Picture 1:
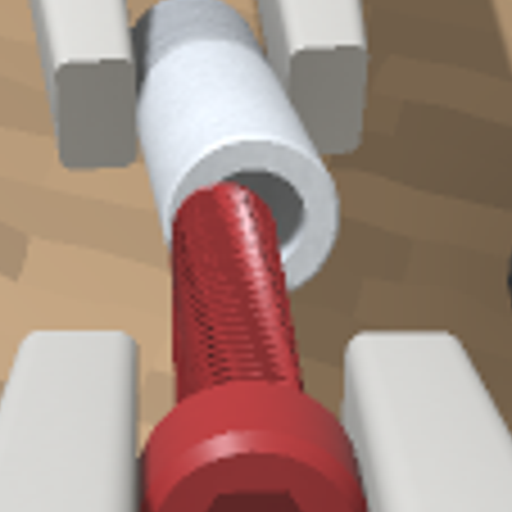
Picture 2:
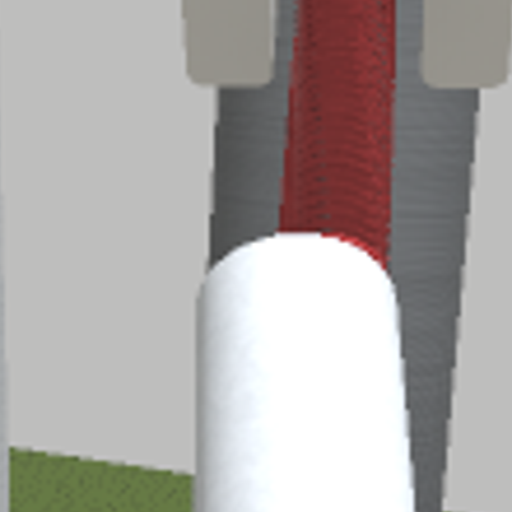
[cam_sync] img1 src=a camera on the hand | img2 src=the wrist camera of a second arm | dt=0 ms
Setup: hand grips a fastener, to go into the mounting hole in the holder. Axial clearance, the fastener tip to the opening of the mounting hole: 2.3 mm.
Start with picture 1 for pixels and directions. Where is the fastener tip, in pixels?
x=222, y=230

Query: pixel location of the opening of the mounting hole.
x=252, y=221

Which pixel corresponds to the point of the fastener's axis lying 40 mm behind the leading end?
x=246, y=468

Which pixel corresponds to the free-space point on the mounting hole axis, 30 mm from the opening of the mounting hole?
x=311, y=374

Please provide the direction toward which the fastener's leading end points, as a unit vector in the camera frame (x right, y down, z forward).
[-0.05, -0.37, 0.93]

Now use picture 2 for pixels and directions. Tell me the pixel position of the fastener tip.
x=331, y=282

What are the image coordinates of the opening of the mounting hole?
x=295, y=307

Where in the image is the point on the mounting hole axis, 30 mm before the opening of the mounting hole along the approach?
x=284, y=42

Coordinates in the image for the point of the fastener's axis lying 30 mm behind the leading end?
x=345, y=26

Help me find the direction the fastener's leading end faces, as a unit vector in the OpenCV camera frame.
[-0.06, 0.75, -0.66]

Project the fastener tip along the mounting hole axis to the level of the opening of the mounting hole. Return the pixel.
x=332, y=305

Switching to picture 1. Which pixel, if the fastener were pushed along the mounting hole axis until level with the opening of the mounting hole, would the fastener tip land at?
x=219, y=221

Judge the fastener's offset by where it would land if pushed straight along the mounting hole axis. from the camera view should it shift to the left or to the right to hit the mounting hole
to the right

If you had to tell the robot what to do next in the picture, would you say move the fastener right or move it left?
I'd say move it right.

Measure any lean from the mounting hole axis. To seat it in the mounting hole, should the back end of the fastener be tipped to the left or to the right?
right

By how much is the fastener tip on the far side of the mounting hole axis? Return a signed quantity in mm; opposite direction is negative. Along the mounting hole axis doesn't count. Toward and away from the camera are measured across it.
-0.9

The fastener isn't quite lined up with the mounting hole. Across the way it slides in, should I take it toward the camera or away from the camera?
away

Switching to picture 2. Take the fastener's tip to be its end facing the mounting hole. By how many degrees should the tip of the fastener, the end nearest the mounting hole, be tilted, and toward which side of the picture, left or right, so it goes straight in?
4° to the right
